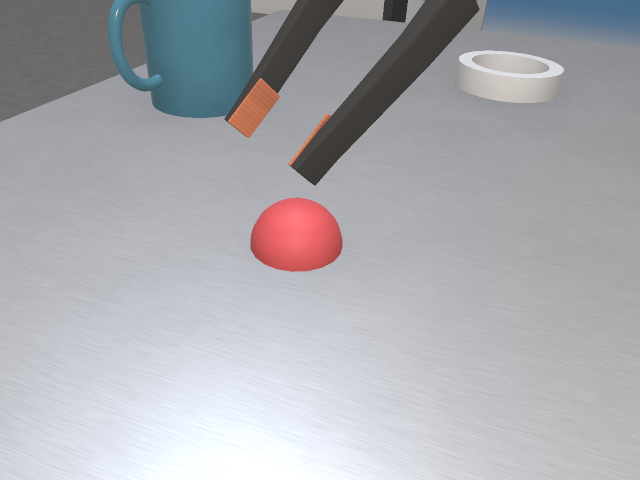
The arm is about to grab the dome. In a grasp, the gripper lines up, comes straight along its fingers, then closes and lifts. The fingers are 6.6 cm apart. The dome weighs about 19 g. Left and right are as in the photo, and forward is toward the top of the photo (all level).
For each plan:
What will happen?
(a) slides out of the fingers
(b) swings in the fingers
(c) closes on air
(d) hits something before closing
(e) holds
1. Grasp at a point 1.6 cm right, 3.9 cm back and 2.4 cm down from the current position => e
